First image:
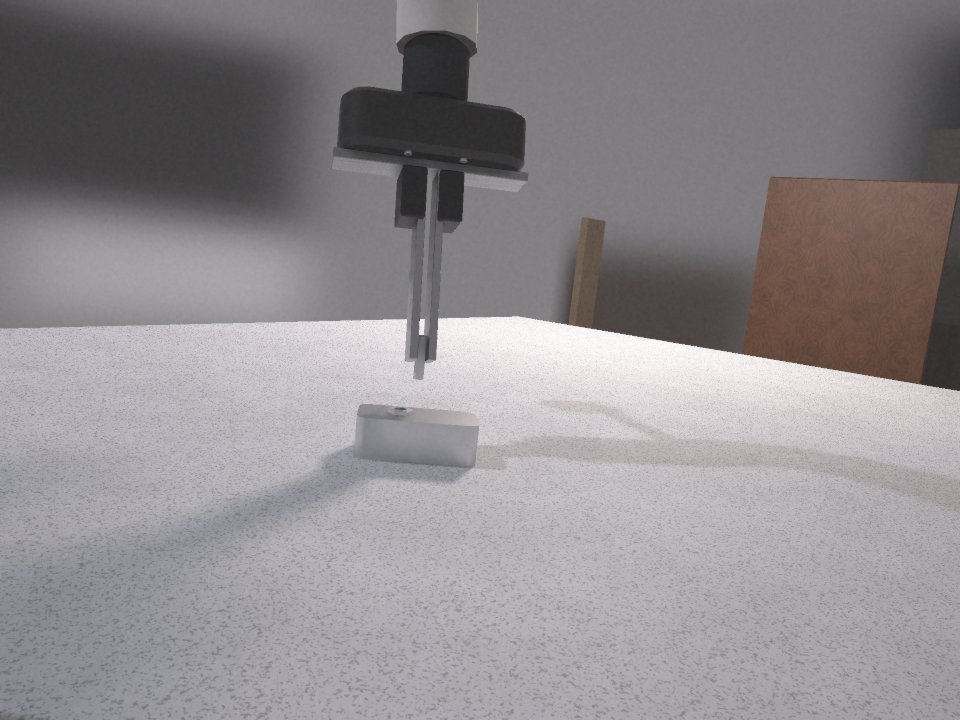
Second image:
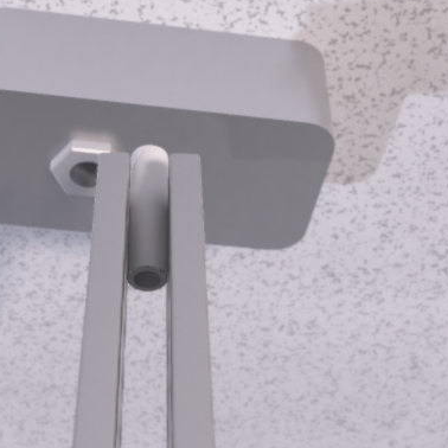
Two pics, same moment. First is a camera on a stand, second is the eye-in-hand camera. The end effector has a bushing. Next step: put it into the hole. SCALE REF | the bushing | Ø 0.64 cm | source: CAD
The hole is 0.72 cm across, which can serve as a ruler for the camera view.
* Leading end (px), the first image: [418, 378]
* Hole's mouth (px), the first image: [400, 408]
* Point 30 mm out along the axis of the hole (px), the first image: [405, 359]
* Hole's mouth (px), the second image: [88, 174]
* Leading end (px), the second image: [149, 158]
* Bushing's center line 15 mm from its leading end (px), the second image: [148, 223]
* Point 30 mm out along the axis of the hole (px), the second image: [79, 296]
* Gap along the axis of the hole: 15 mm
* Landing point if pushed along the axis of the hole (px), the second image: [150, 100]
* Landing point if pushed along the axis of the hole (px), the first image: [415, 402]
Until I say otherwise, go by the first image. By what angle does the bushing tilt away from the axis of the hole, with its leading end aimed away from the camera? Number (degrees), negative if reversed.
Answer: 0
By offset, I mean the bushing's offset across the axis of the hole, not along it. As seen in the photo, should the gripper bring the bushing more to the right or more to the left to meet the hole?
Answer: It should bring it more to the left.
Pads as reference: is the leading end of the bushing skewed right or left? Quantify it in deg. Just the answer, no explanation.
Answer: 0 degrees
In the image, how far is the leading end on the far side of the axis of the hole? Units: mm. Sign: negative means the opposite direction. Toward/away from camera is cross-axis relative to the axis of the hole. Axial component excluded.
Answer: 21
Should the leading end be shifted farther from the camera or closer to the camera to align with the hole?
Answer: Closer
